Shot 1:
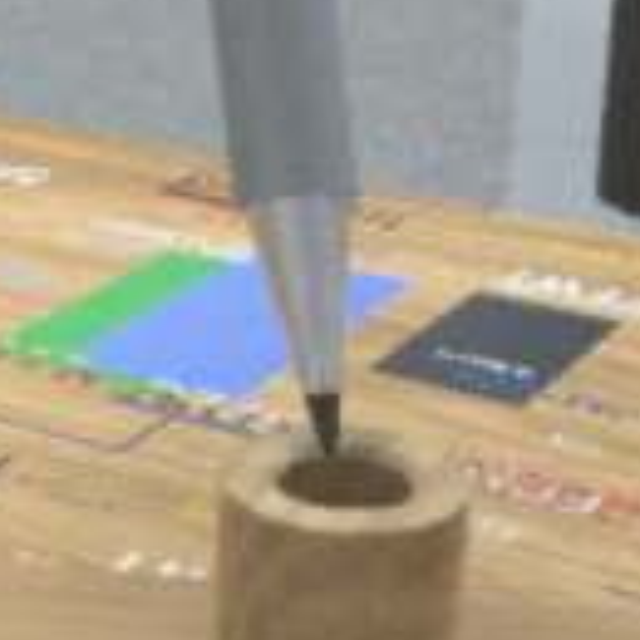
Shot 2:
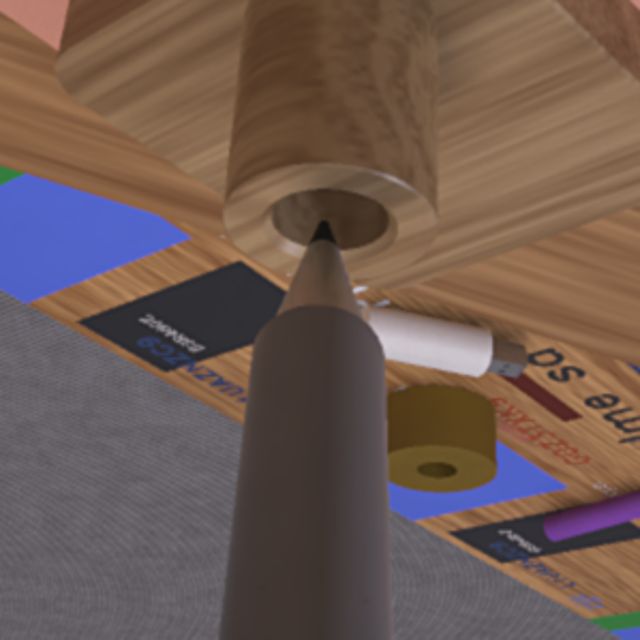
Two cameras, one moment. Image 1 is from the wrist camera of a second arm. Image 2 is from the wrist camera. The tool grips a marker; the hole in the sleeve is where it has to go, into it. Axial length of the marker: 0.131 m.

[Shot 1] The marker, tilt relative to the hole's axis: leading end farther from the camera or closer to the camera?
closer

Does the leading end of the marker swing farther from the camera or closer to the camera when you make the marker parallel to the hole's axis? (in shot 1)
farther

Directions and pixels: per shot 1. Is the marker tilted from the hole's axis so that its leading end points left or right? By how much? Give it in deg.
right, 11 degrees

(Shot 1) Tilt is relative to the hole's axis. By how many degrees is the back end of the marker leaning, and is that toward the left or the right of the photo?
11°, toward the left.

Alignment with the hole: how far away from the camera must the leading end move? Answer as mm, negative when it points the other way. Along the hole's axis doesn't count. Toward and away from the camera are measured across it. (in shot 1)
-2.2

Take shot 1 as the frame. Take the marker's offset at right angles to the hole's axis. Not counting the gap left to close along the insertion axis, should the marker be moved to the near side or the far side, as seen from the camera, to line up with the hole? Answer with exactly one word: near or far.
near
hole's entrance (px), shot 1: [344, 475]
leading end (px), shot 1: [330, 456]
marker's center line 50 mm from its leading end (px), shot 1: [282, 77]
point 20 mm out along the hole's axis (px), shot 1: [353, 330]
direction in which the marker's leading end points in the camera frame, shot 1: [0.12, 0.99, -0.07]
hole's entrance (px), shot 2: [329, 227]
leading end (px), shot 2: [324, 225]
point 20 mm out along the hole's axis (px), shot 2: [322, 347]
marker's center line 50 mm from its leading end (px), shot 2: [314, 448]
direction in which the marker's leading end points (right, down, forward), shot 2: [0.07, -0.44, 0.90]
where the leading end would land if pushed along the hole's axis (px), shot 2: [324, 216]
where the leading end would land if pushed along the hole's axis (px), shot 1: [330, 467]
